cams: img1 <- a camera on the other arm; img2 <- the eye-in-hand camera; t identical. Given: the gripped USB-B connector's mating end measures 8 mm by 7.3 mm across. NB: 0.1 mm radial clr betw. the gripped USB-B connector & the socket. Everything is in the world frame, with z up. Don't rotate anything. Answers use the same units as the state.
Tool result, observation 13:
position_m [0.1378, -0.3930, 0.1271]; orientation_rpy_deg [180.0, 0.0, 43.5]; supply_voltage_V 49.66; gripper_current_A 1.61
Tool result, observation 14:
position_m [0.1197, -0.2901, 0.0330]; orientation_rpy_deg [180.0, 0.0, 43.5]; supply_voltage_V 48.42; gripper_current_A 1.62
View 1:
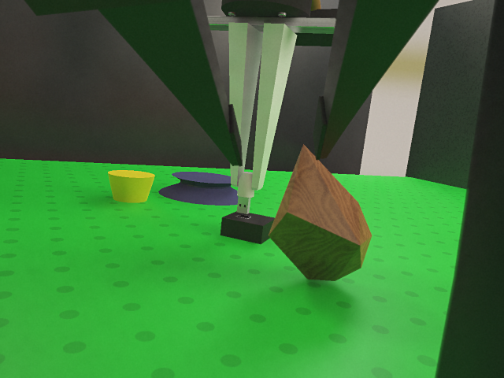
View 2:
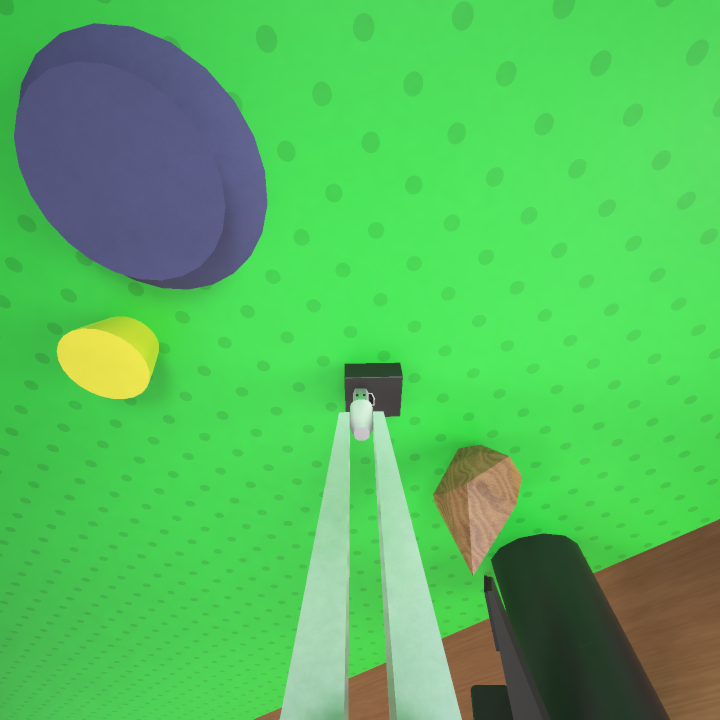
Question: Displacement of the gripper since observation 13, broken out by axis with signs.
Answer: [-0.0181, 0.1029, -0.0941]

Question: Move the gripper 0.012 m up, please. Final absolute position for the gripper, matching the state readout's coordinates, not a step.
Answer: [0.1197, -0.2901, 0.0450]
